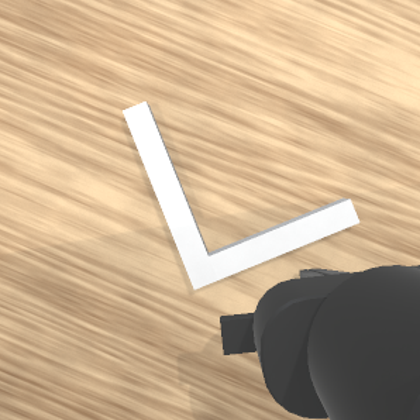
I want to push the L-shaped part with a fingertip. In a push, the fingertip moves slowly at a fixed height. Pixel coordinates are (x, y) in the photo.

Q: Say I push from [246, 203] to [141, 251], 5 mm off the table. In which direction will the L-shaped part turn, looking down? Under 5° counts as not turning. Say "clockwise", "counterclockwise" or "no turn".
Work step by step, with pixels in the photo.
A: In the photo, it goes mostly left.
The center of mass is at [220, 213].
The push's line passes through the center of mass.
Pushing left, through the center of mass, slides it with almost no turn.
Answer: no turn
